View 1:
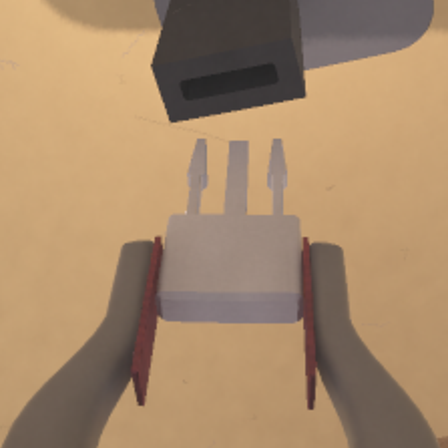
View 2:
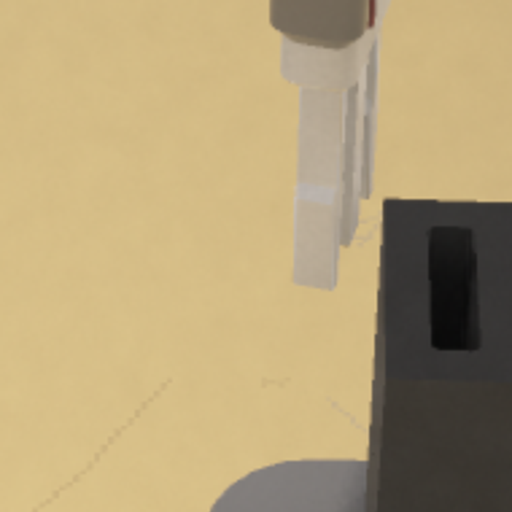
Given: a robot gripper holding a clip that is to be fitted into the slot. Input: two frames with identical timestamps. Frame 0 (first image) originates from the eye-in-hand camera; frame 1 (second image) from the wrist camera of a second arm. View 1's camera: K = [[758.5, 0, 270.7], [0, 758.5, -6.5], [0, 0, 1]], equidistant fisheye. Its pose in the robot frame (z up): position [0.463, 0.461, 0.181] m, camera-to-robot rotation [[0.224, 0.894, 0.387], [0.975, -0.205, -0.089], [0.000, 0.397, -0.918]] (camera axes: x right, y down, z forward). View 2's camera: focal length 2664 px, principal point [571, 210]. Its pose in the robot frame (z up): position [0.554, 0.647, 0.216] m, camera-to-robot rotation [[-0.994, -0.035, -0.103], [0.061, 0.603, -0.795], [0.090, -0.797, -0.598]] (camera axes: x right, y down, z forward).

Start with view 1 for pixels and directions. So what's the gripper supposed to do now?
Turn the clip 13° counterclockwise, as seen from its back end. Move the clip 3.2 mm left and 12.0 mm closer to the camera. Then guide it straight in.
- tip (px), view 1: [239, 147]
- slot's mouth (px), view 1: [228, 82]
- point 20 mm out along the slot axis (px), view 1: [223, 137]
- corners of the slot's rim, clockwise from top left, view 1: [178, 81], [274, 62], [279, 83], [185, 101]
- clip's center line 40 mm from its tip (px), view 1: [231, 285]
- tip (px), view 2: [333, 235]
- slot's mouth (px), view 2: [453, 286]
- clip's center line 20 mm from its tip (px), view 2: [341, 70]
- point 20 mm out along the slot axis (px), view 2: [466, 127]
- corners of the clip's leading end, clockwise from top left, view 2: [333, 182], [373, 188], [333, 291], [291, 283]
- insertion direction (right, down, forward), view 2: [-0.09, 0.80, 0.60]
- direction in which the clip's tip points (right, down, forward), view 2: [-0.09, 0.80, 0.60]
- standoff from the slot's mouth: 5.6 mm
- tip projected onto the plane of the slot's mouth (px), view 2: [331, 278]
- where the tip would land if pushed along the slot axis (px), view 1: [240, 132]
